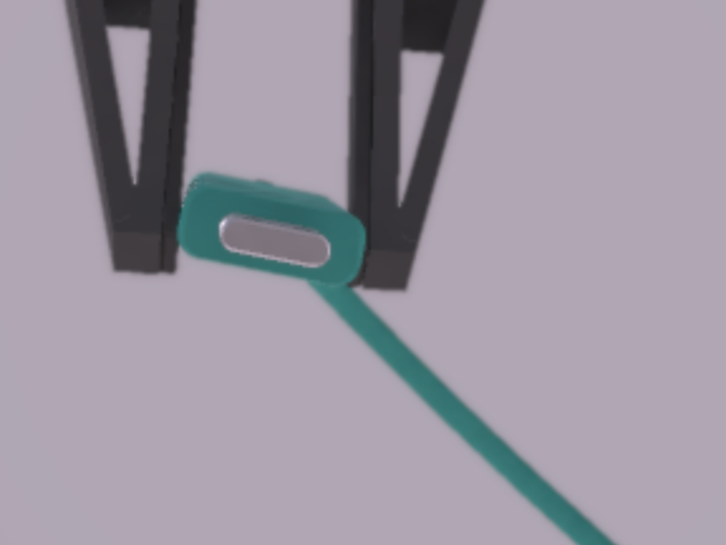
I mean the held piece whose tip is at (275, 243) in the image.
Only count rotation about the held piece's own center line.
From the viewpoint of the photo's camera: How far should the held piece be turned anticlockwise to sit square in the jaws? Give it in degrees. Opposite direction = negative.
7

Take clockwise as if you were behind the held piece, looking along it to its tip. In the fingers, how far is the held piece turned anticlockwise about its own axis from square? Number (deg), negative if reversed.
7

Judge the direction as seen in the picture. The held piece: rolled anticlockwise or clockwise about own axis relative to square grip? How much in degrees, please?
clockwise, 7°

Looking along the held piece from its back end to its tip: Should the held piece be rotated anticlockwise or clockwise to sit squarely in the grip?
clockwise
